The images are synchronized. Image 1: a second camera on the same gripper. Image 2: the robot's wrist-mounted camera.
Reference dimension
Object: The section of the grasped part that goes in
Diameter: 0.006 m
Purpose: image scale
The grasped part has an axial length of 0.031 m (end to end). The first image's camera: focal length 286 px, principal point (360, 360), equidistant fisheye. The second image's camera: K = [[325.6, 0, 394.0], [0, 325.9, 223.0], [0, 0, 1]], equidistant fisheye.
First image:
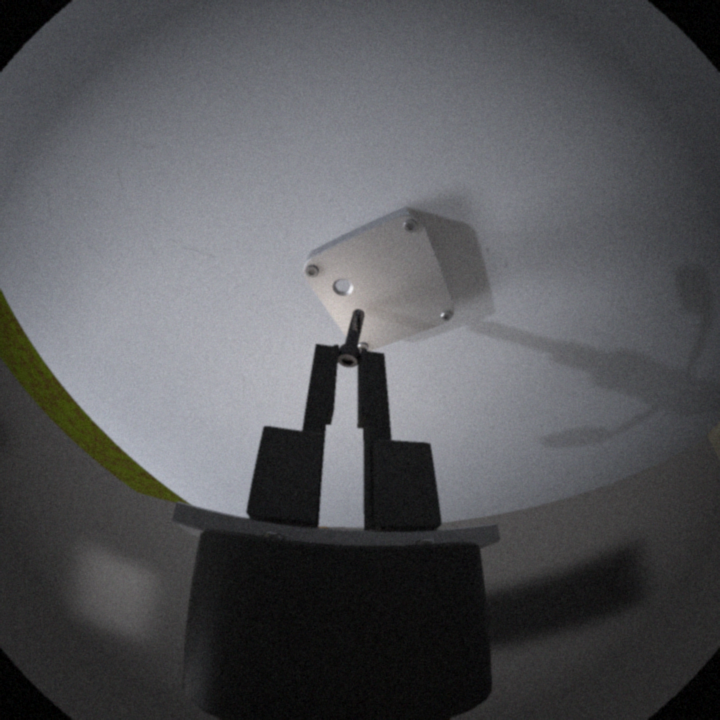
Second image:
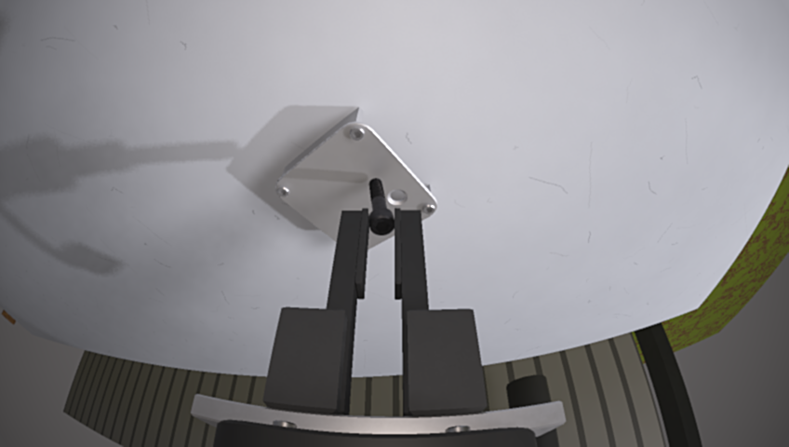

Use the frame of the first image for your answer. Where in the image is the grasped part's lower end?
(358, 313)
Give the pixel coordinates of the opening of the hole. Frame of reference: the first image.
(342, 287)
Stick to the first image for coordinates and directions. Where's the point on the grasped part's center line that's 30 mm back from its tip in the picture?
(347, 360)
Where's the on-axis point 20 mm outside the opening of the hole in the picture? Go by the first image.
(340, 311)
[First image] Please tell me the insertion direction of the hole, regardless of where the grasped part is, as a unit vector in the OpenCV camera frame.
[0.00, -0.69, 0.72]
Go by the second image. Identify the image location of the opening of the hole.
(397, 197)
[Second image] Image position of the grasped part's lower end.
(375, 183)
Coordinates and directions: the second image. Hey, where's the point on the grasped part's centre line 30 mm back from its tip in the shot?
(382, 225)
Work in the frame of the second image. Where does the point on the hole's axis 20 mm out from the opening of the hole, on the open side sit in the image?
(397, 227)
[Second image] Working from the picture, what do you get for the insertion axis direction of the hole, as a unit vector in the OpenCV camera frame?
[0.00, -0.69, 0.72]
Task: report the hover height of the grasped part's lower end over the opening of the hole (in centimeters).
0.4 cm
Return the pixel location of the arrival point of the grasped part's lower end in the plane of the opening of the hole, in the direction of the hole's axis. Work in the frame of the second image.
(375, 178)
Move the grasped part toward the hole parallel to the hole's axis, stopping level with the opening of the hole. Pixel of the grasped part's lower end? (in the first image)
(358, 309)
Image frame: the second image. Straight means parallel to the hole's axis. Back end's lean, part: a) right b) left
a
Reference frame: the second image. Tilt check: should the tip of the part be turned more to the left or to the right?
right
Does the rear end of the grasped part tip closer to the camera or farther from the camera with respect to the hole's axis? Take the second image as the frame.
closer
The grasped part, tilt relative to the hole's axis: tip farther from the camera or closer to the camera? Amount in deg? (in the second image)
farther, 7 degrees
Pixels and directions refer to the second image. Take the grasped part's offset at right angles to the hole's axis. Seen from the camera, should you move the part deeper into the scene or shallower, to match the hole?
Deeper
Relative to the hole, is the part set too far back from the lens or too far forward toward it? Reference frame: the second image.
Too far forward toward the lens, 10 mm.
